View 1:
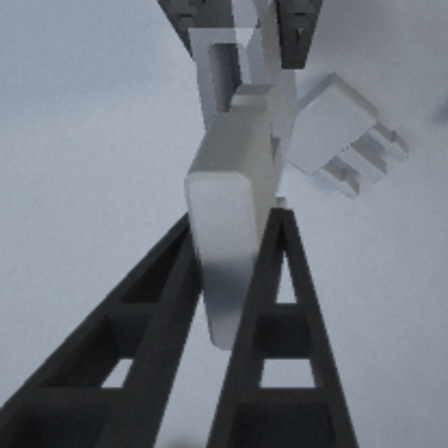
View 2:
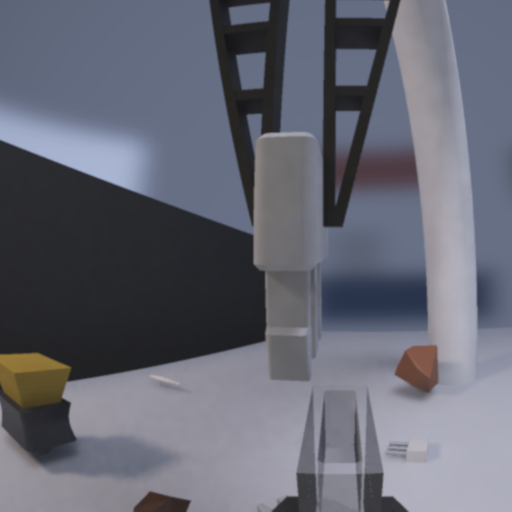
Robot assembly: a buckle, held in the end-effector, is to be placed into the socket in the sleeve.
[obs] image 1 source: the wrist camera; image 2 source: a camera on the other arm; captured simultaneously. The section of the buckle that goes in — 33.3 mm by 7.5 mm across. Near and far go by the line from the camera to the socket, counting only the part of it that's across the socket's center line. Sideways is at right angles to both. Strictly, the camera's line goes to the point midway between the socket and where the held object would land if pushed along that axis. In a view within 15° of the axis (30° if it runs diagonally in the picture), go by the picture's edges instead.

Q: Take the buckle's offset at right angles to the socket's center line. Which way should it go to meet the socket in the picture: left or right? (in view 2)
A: Right
